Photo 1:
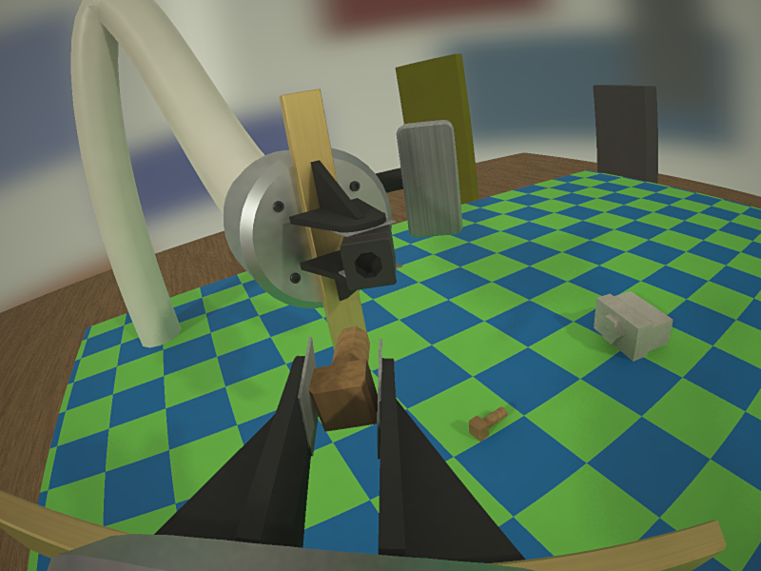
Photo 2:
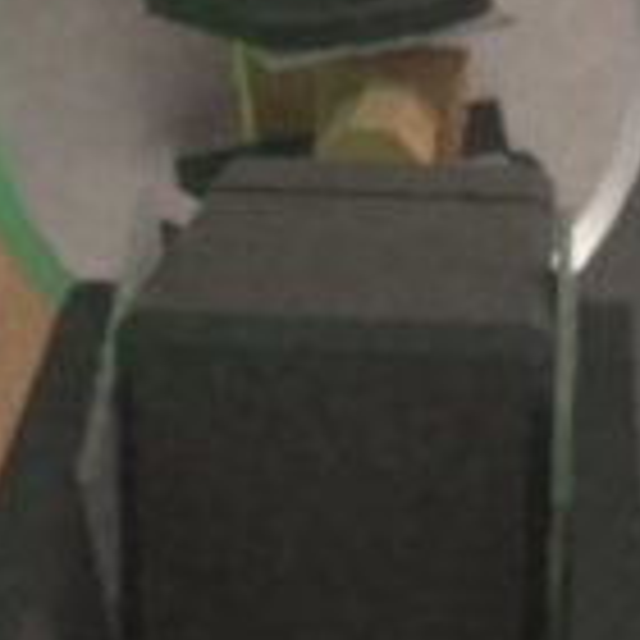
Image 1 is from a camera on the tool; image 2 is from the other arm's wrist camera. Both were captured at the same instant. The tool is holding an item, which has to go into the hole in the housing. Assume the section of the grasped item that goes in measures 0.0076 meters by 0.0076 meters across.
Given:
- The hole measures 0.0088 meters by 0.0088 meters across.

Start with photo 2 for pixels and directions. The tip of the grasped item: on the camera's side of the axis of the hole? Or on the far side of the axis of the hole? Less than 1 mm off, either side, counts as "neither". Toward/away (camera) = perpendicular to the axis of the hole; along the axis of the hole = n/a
far side

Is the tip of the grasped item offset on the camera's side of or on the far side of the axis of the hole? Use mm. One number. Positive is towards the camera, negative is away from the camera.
-3.7

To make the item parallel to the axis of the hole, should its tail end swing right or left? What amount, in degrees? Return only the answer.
0°

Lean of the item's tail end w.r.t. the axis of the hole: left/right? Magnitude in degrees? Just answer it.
0°

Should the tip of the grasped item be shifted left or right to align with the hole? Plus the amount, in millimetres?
3.6 mm right

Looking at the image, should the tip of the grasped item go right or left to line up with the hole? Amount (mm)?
3.6 mm right
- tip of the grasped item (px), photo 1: (353, 340)
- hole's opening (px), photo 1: (368, 265)
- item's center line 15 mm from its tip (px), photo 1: (348, 374)
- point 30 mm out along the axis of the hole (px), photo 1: (363, 302)
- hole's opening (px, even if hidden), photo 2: (386, 319)
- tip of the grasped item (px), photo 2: (367, 180)
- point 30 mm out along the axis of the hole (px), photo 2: (421, 186)
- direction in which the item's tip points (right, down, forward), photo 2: [-0.02, 0.11, -0.99]
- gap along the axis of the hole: 42.0 mm
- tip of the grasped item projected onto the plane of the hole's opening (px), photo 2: (298, 363)
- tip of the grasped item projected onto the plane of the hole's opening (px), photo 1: (363, 278)
